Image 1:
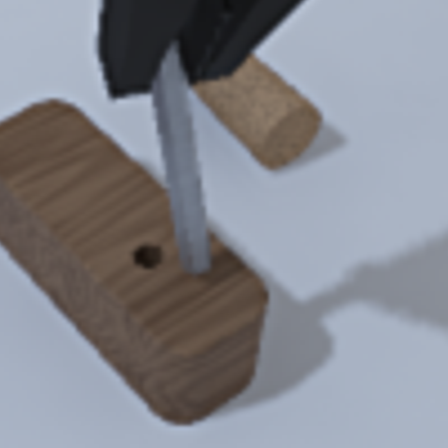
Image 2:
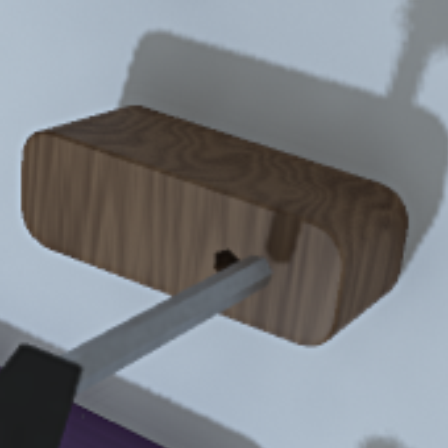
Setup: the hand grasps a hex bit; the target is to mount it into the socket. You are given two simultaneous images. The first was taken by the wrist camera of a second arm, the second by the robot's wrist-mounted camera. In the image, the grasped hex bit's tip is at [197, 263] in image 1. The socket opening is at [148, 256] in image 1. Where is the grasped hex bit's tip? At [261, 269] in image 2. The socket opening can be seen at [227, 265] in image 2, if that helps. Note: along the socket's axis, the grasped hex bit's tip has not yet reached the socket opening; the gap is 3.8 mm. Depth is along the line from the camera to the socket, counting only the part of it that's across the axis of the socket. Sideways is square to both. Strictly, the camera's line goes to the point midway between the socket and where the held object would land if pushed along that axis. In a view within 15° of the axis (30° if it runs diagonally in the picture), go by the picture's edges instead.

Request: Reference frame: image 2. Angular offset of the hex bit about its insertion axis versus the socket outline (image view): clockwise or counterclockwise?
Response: clockwise

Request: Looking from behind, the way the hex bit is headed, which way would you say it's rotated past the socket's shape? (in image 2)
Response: Clockwise.

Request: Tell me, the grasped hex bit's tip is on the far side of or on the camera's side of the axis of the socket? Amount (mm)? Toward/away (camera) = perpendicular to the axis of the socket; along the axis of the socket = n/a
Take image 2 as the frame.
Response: Camera's side, 9 mm

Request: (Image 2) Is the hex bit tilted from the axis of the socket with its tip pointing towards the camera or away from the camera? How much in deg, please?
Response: Towards, 9°

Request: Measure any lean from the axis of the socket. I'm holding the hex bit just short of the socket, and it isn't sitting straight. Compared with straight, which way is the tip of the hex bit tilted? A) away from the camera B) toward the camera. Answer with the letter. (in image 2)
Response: B
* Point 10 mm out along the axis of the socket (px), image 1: [149, 220]
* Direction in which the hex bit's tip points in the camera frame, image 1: [0.14, 0.64, 0.76]
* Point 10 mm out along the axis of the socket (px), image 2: [191, 285]
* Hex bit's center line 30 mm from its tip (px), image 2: [119, 347]
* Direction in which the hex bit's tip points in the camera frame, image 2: [0.50, -0.33, 0.80]
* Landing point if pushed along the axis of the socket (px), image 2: [273, 261]
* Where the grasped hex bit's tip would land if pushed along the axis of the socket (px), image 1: [195, 277]

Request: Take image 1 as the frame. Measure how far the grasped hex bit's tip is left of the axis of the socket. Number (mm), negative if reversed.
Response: -9

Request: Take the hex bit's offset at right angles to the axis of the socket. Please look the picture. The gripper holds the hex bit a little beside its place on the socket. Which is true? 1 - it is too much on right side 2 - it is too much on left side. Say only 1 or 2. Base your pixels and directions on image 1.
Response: 1
